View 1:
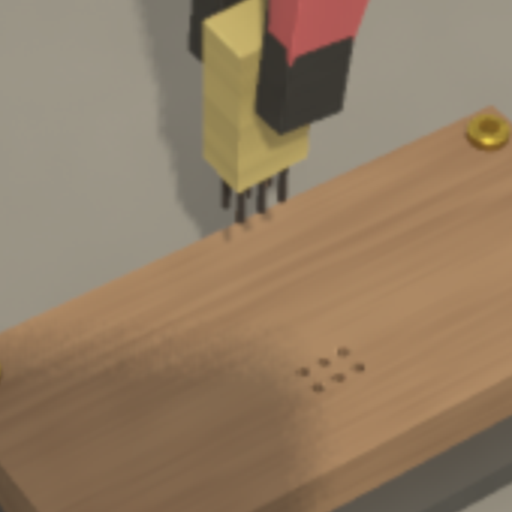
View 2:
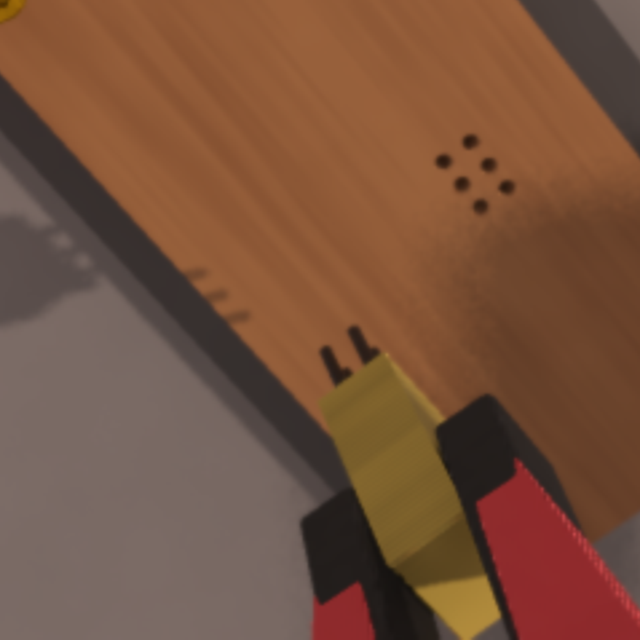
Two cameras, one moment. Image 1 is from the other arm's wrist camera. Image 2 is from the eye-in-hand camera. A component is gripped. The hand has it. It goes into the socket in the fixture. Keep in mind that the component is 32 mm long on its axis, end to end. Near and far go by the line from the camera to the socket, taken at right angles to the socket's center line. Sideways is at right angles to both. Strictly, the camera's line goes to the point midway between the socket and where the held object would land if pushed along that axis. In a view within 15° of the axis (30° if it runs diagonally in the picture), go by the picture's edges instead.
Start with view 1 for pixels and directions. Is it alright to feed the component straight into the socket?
No. Tilt the component's rear end 2 deg to the right and 4 deg further from the camera, pivoting on its tip. Move the component 13.3 mm to the right and 14.7 mm nearer to the camera. Then push it straight in.
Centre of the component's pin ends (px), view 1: x=253, y=202
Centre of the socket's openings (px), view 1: x=330, y=368
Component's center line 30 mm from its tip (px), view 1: x=259, y=29
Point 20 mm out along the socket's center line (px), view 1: x=346, y=264
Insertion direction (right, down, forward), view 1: [-0.02, 0.54, 0.84]
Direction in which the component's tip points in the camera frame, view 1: [0.03, 0.48, 0.88]
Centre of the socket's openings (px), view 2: x=475, y=175
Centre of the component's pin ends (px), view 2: x=359, y=362
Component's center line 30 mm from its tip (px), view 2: x=459, y=565
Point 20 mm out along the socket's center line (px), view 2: x=532, y=265
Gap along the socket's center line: 15.6 mm
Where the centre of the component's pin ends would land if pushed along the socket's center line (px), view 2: x=329, y=286
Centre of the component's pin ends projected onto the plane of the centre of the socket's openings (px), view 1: x=246, y=284
